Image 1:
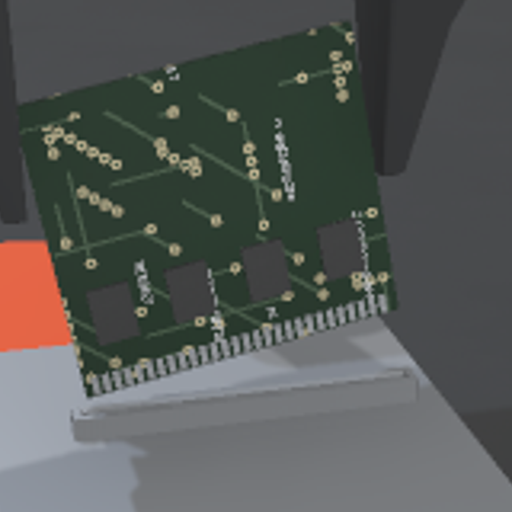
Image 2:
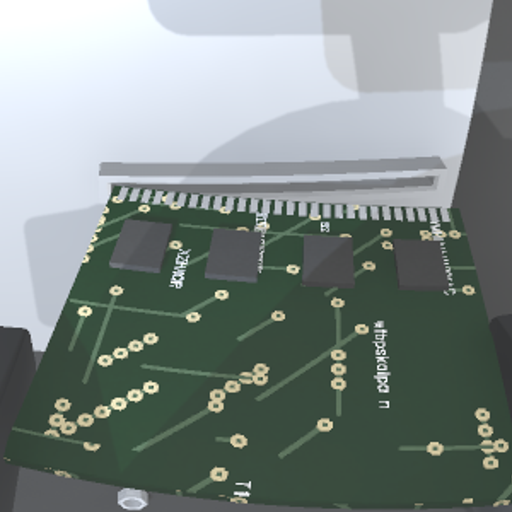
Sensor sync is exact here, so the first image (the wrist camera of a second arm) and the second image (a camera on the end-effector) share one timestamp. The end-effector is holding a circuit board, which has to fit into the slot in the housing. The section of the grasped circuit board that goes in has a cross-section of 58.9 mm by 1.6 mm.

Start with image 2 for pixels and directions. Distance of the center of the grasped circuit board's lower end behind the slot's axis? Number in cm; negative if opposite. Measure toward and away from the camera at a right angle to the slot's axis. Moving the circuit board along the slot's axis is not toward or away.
-0.2
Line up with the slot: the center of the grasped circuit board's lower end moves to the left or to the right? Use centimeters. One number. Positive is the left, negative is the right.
0.1
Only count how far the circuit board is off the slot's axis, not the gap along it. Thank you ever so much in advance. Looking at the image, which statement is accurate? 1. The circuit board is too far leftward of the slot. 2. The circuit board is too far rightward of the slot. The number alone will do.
2
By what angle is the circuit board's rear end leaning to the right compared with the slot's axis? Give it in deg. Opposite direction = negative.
-10.4
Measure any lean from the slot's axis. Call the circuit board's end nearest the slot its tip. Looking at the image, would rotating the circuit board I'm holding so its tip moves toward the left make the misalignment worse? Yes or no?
No
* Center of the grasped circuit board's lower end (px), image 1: (244, 352)
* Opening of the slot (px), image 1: (246, 392)
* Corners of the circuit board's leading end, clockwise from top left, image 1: (91, 394), (391, 307), (394, 310), (92, 398)
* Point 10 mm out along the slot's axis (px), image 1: (245, 341)
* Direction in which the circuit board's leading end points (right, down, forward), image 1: [0.18, 0.90, 0.40]
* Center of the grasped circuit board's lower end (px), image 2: (287, 203)
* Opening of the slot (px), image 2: (278, 190)
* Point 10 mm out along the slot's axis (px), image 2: (287, 224)
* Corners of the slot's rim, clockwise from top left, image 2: (113, 185), (433, 178), (431, 187), (113, 195)
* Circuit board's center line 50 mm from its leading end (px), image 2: (267, 461)
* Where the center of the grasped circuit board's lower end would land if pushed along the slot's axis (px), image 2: (281, 180)
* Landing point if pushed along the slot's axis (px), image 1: (245, 387)
